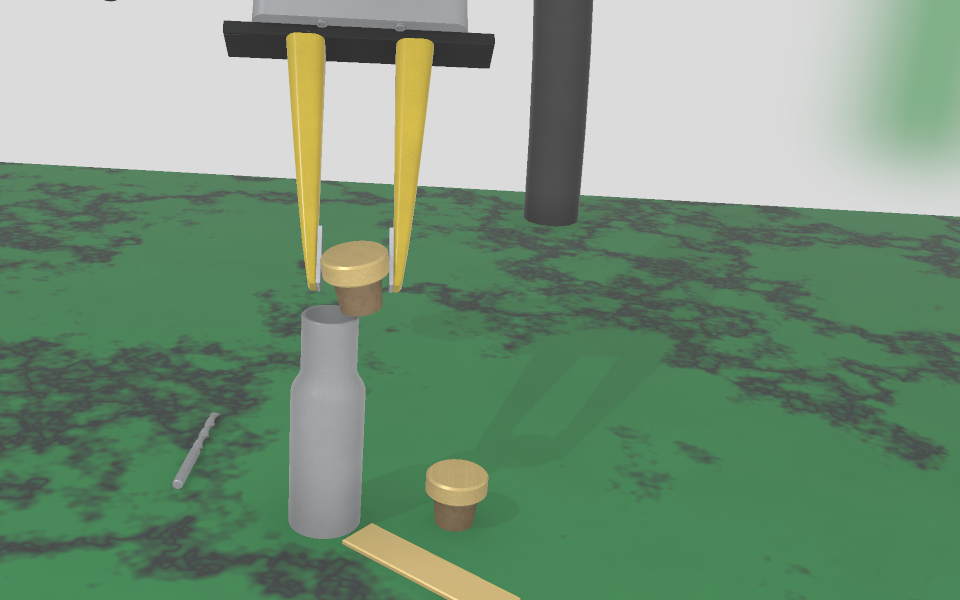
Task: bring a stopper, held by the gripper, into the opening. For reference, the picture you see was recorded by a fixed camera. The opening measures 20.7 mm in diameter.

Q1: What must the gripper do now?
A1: Tilt the stopper's top 9° to the right and 6° further from the camera, pivoting on its leading end. Move the stopper 12.6 mm to the left and 1.9 mm nearer to the camera. Then guide it straight in.
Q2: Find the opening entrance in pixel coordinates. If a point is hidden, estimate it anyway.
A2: (330, 314)
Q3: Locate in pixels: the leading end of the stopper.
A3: (361, 306)
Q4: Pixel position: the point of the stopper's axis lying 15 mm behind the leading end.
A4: (356, 274)
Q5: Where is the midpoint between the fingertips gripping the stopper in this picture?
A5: (354, 287)
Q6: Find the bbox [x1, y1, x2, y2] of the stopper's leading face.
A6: [340, 297, 382, 316]
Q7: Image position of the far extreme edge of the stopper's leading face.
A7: (361, 297)
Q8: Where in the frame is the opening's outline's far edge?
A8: (331, 305)
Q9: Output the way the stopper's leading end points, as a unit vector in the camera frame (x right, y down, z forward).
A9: [0.07, 0.89, 0.45]
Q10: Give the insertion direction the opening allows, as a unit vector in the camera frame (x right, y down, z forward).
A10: [-0.08, 0.94, 0.33]
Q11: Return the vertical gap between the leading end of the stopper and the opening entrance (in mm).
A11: 3.0
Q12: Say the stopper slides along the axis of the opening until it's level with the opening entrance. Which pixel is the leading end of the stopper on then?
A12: (361, 313)
